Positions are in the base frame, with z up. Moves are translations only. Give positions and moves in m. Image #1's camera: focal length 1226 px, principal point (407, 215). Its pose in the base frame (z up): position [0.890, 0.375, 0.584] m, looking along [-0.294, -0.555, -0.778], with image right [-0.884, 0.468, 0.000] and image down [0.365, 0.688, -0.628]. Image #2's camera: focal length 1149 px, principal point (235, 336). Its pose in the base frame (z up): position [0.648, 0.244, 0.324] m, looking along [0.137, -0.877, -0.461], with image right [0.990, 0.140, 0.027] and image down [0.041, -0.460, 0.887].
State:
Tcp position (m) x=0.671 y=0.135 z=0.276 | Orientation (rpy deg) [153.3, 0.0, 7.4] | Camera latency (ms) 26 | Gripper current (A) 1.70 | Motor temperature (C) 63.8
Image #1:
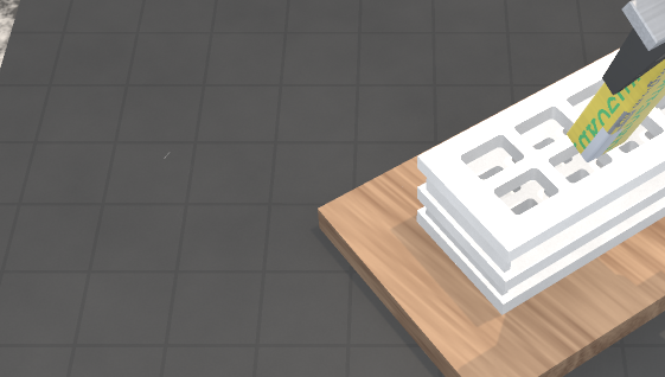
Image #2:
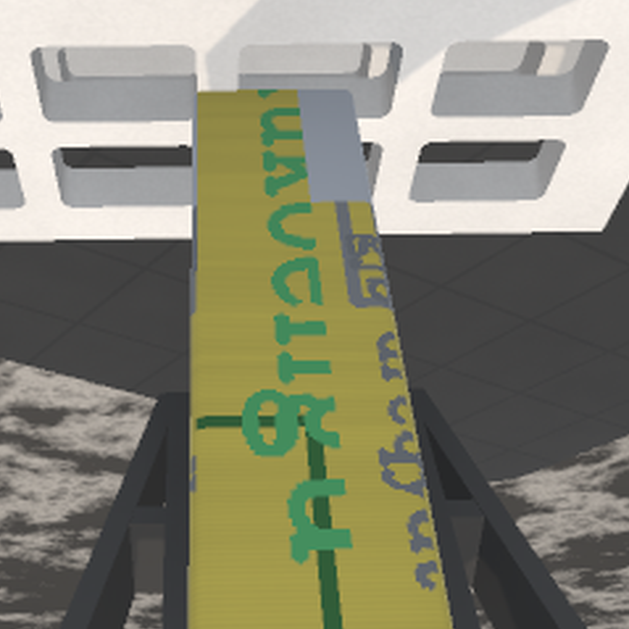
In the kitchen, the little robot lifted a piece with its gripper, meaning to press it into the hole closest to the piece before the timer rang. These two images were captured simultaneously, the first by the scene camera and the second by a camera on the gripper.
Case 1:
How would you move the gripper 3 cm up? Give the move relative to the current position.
x=0.000 y=0.000 z=0.030
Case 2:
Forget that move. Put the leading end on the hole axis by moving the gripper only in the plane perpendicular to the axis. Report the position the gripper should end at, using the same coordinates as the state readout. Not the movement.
x=0.678 y=0.136 z=0.276
